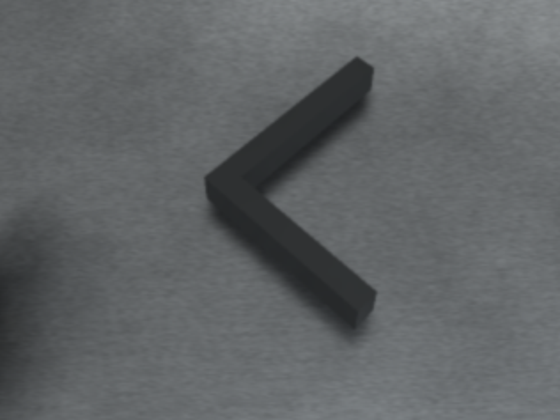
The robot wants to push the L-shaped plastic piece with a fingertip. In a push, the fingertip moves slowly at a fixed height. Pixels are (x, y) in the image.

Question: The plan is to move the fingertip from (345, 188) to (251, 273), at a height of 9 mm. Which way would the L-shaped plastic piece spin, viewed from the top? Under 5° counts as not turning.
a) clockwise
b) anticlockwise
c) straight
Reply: a
